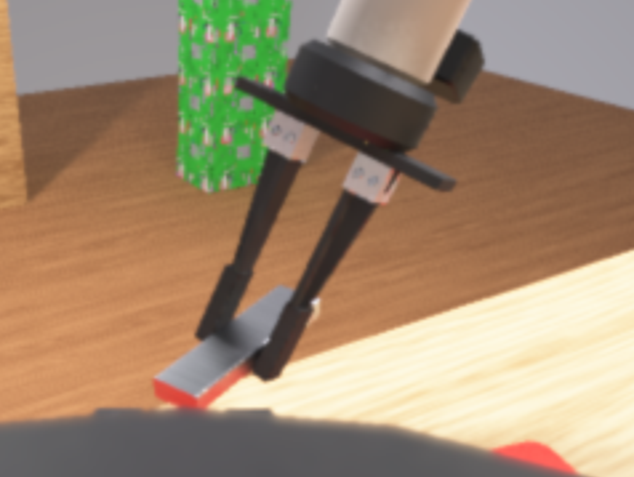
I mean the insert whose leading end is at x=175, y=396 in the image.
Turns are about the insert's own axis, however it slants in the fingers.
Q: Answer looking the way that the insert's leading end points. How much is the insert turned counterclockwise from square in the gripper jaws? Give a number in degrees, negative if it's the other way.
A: -13
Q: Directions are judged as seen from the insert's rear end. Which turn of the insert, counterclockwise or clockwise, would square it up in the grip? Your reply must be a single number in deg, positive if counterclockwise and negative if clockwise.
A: +13
